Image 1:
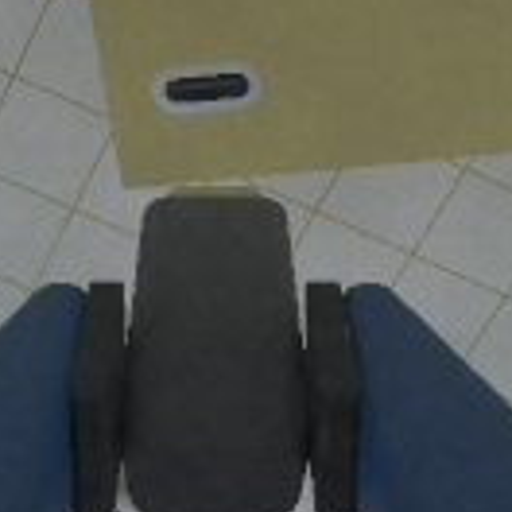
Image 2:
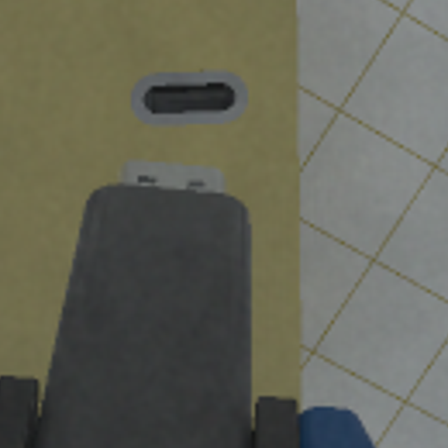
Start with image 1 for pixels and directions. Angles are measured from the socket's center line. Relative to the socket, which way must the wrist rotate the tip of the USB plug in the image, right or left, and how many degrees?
Right, 2 degrees

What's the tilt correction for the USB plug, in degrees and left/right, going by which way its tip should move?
2° right

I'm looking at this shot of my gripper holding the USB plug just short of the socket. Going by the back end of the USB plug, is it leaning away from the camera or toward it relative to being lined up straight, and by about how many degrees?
Toward the camera, 9°

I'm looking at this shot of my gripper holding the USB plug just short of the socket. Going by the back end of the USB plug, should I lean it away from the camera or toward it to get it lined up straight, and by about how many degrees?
Away from the camera, 9°

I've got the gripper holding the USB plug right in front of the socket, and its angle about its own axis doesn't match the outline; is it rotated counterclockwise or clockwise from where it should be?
It's rotated 7° clockwise from where it should be.

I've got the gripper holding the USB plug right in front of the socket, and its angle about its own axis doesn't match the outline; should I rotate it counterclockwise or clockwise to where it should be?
Rotate it 7° counterclockwise.

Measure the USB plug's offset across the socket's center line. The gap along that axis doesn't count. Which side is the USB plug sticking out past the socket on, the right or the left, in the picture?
right
